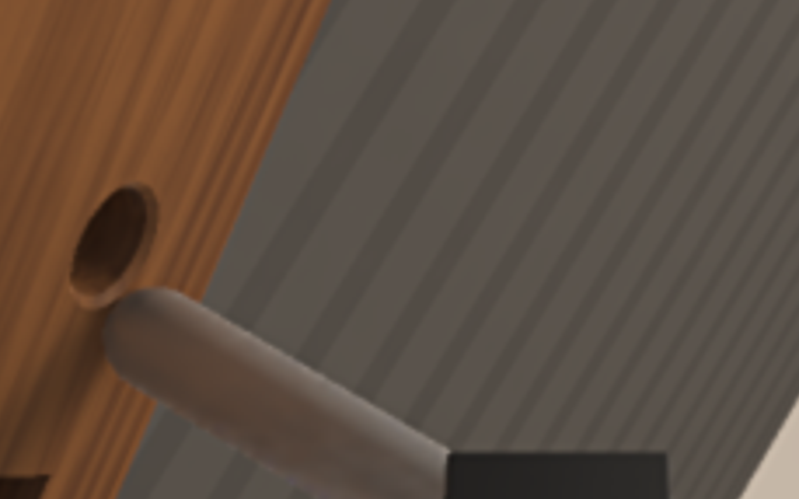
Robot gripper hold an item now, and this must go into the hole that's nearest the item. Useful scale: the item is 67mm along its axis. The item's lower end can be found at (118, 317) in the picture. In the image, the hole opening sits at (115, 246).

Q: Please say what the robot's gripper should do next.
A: Swing the item's tail end 7 degrees away from the viewer, pivoting on its leading end. Move the item 4.6 mm toward the top of the picture and 5.1 mm toward the viewer. Then push it straight in.
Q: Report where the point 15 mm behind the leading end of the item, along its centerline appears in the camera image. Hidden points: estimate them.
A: (265, 404)
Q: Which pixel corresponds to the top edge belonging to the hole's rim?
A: (143, 193)
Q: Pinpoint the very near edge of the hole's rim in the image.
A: (88, 230)
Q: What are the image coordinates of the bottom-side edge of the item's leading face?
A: (107, 338)
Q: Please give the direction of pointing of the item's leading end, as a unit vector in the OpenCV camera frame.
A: [-0.80, -0.49, 0.34]
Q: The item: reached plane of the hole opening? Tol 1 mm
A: Yes
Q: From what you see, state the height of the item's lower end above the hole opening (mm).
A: 0.2
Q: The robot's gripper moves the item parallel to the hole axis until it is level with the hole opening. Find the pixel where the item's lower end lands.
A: (116, 315)
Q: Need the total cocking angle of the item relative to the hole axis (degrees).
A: 7
